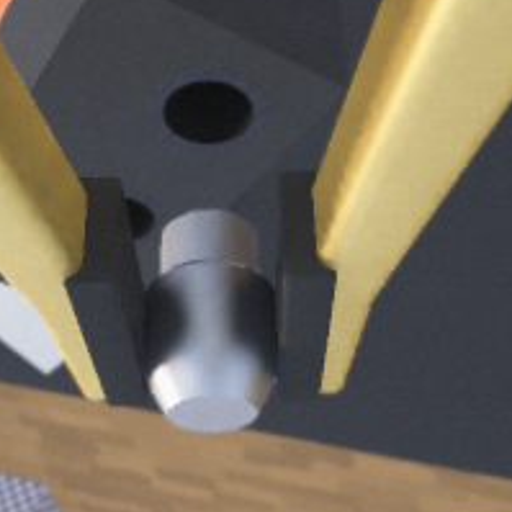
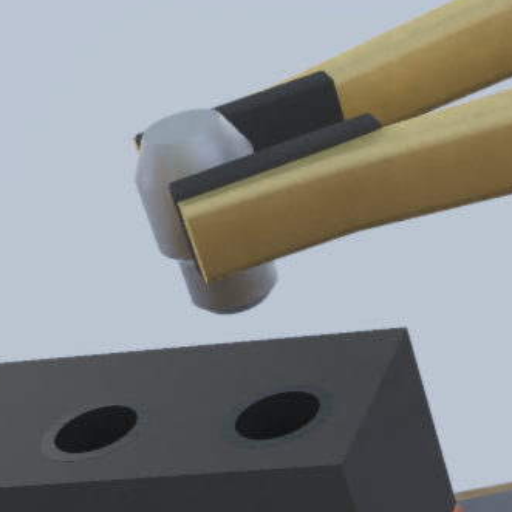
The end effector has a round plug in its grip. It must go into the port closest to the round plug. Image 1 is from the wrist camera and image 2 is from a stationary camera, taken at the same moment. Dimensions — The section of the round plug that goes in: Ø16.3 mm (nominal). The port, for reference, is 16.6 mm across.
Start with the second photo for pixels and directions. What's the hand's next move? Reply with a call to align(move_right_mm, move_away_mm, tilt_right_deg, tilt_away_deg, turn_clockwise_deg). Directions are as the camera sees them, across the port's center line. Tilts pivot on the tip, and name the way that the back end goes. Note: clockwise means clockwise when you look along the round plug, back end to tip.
align(0.0, 0.0, 0, 0, 0)
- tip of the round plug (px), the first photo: (209, 228)
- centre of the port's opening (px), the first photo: (208, 113)
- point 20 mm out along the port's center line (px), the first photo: (209, 202)
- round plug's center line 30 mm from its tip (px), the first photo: (211, 387)
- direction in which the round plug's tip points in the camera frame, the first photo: [-0.03, -0.89, 0.45]
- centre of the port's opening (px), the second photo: (277, 415)
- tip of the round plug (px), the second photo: (238, 298)
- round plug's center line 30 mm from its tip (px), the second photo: (189, 149)
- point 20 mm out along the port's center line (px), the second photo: (247, 324)
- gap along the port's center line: 25.5 mm
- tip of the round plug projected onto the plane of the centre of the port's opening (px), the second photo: (277, 415)
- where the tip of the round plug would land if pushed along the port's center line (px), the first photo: (208, 113)
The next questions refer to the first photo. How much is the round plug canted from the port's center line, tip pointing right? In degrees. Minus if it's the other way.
0
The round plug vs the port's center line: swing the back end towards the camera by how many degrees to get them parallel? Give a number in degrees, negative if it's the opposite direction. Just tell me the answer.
0
